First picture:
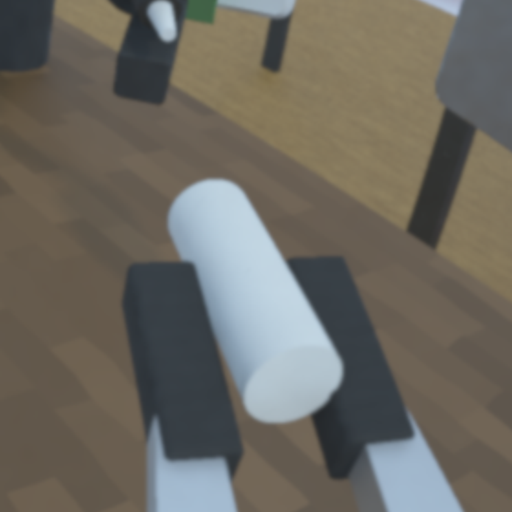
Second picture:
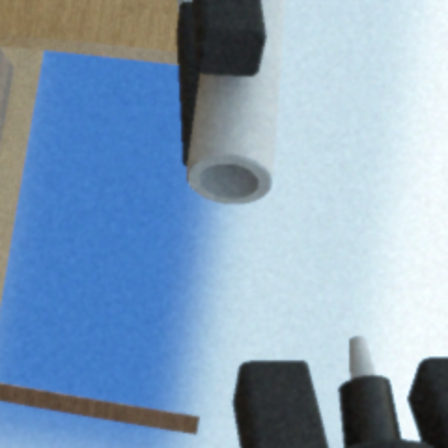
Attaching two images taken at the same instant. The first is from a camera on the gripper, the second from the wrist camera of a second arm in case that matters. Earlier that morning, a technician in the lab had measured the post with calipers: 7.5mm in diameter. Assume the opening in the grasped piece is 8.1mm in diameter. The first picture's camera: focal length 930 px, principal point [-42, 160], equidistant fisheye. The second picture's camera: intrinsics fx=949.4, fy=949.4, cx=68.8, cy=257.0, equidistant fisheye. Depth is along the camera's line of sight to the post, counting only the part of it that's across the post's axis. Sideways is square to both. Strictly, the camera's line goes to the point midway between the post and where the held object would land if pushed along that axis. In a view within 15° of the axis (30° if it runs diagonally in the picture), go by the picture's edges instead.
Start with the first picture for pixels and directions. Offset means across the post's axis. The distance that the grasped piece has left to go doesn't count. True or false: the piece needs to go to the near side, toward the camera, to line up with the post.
True
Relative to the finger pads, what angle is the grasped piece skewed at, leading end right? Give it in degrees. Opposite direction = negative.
-3.1
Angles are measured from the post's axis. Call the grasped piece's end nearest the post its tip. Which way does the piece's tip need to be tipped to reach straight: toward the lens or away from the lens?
Toward the lens, by 8.5°.
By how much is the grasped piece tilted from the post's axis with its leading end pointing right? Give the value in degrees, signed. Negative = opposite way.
-6.9
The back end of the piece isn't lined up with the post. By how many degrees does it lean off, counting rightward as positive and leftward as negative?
+6.9°
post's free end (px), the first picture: [168, 34]
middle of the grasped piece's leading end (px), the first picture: [207, 214]
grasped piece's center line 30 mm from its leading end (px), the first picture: [280, 357]
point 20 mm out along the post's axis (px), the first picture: [197, 118]
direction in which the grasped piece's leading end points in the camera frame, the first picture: [-0.07, -0.50, 0.87]
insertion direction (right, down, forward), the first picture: [-0.01, -0.65, 0.76]
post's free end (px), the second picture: [357, 339]
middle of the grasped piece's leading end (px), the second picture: [229, 181]
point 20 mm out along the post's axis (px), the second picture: [334, 210]
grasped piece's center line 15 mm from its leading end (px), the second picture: [238, 96]
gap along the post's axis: 22.1 mm
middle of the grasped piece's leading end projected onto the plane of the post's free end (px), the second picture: [245, 327]
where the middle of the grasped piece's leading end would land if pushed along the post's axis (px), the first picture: [177, 116]
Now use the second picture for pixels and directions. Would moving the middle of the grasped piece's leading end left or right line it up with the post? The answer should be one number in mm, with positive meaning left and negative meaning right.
-13.7
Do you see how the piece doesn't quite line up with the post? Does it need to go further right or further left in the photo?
It needs to go further right.
